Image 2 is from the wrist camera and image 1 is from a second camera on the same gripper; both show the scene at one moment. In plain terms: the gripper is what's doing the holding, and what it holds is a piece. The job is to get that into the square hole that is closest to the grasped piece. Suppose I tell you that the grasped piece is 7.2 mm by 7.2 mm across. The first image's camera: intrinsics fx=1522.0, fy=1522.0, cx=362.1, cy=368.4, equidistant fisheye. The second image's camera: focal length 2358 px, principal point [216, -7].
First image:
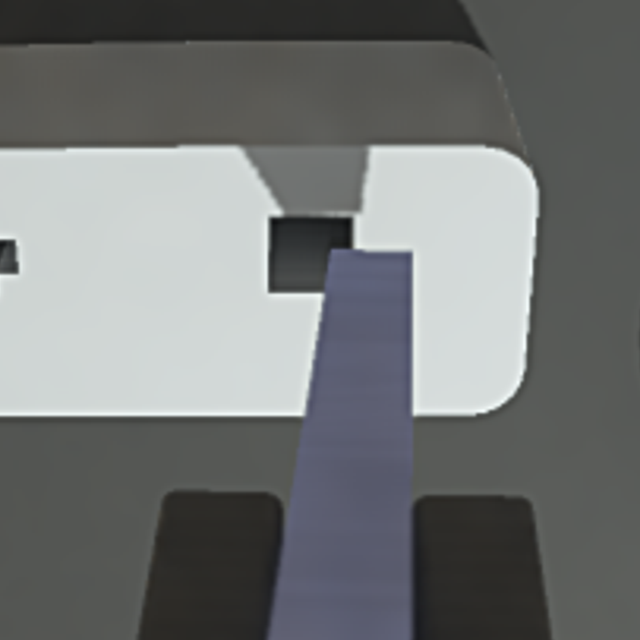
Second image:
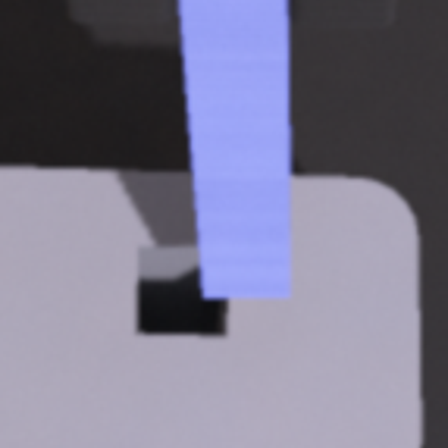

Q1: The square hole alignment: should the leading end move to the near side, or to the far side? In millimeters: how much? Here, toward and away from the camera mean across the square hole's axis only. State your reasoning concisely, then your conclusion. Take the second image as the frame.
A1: The second image: leading end at [247, 258], square hole at [182, 291]
The first image: leading end at [371, 288], square hole at [311, 255]
Let g be the gap along the axis, d the offset away from the second image's camera, and s the offset to the right in the second image
s ≈ 5.1 mm
In the second image it looks 3.2 mm out along the axis: 0.29 g + 0.96 d - 0.04 s = 3.2
In the first image it looks 3.1 mm out along the axis: 0.46 g - 0.88 d + 0.11 s = 3.1
Solving: g = 7.8 mm, d = 1.2 mm
=> 1.2 mm to the near side
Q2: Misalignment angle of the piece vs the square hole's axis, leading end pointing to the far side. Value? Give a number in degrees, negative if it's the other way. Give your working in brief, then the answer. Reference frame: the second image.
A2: If it were straight, the piece would be seen about 18° from end-on
It's seen about 26° from end-on
Its tail end leans 26 - 18 = 8° to the far side, so its leading end points to the near side
=> -8
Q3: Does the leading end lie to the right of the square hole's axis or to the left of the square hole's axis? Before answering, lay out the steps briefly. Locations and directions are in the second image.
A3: Leading end at [247, 258], square hole at [182, 291]
Gap along the axis ≈ 7.8 mm
Pushed straight in, it lands at [242, 285]
Its miss has a component of 58.6 px right
Scale that way ≈ 11.4 px/mm
Offset = 58.6 / 11.4 = 5.1 mm
=> right
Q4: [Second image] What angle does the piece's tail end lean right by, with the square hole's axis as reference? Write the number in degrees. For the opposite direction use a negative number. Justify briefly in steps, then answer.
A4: Leading end at [247, 258]
30 mm back along its center line: [239, 80]
If it were straight, that would be at [268, 135]
The difference has a component of 35.6 px left
At about 13.59 px/mm, that's 35.6 / 13.59 = 2.6 mm
Its tail end leans asin(2.6 / 30) = 5° that way, so its leading end points right
=> -5
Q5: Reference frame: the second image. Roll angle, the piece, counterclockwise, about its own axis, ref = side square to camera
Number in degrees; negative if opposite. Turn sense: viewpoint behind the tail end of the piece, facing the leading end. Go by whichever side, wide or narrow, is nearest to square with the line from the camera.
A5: -3
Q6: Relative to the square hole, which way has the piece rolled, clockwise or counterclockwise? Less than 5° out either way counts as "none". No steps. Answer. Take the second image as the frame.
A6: none
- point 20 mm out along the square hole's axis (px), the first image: [313, 368]
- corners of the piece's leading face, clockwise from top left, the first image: [330, 248], [413, 251], [411, 328], [330, 325]
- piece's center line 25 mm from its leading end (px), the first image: [361, 407]
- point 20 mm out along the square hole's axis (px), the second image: [189, 218]
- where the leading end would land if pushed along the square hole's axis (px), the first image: [367, 248]
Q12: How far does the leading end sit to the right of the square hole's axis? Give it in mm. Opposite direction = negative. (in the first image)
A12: 5.3
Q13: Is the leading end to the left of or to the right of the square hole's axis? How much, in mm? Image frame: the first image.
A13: 5.3 mm right
